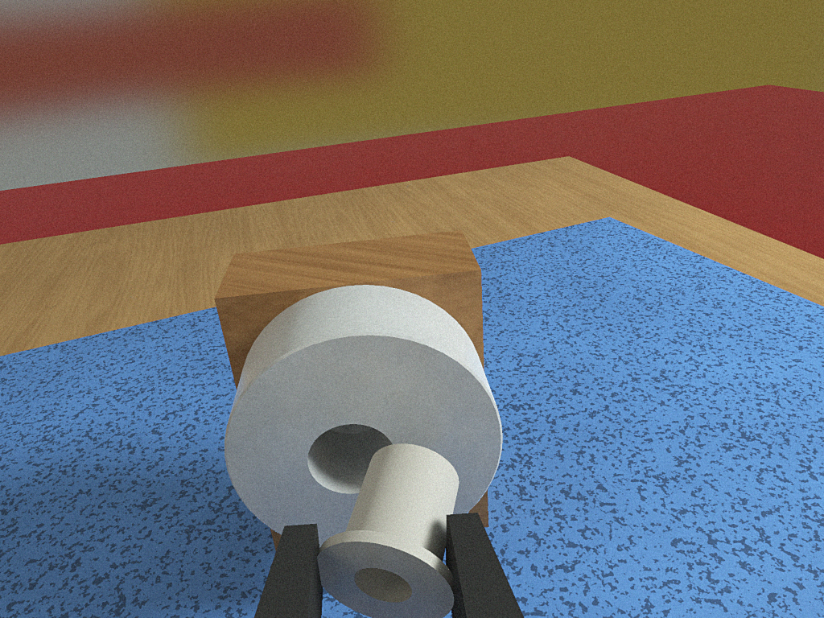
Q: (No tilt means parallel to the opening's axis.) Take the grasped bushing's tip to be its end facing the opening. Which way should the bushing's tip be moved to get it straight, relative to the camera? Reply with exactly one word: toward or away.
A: away
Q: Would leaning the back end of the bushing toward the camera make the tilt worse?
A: No
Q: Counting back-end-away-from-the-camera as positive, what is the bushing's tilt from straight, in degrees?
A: 10 degrees
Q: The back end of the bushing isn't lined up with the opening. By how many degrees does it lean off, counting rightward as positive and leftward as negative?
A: -19°
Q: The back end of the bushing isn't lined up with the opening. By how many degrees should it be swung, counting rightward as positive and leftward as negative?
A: +19°
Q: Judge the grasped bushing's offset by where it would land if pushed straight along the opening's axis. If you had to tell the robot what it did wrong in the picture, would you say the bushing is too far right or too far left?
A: I'd say it's too far right.
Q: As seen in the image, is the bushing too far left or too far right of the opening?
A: Too far right
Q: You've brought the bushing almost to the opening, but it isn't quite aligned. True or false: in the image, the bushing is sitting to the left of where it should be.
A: False
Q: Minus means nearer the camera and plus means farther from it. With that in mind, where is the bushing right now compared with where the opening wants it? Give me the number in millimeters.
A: -1.3 mm
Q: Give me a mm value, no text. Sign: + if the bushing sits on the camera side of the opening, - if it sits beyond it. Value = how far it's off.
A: 1.3
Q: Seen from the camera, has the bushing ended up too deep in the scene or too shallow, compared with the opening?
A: Too shallow
